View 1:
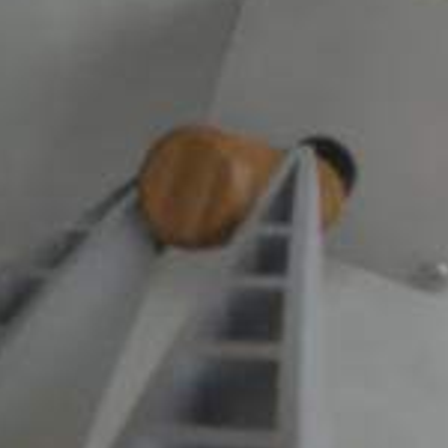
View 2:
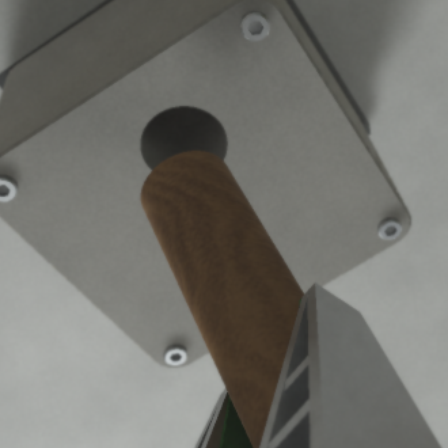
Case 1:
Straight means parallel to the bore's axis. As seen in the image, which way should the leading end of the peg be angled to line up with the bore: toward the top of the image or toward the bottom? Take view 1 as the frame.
top

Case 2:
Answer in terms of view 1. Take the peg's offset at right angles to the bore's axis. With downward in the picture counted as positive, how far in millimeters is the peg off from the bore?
+1.1 mm

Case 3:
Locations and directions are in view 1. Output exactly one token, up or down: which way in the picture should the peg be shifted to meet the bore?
up
